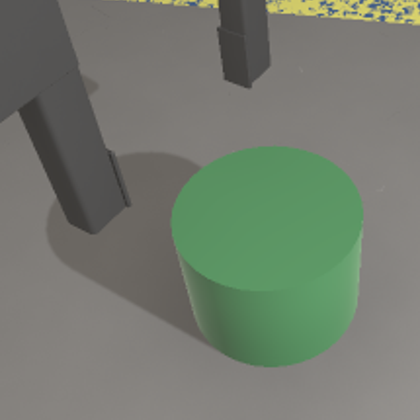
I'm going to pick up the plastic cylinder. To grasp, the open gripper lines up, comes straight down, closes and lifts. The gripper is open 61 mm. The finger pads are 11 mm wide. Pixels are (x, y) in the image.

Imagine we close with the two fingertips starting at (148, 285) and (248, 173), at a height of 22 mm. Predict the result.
A finger catches its edge, and pushes it aside.
